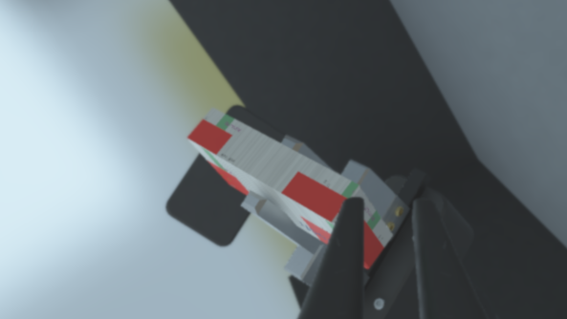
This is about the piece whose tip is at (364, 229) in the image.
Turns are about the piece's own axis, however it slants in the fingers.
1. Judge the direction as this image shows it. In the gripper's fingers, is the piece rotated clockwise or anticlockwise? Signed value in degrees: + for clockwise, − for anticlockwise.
+8

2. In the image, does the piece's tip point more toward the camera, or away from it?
Toward

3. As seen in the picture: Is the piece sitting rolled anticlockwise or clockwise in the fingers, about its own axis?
Clockwise
